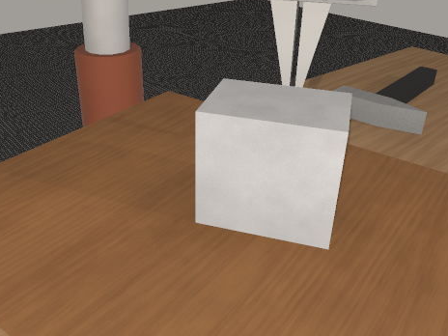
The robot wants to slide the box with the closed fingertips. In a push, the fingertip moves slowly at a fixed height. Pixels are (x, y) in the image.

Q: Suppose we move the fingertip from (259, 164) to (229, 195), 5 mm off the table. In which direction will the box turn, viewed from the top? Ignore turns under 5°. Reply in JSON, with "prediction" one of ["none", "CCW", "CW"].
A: {"prediction": "CCW"}
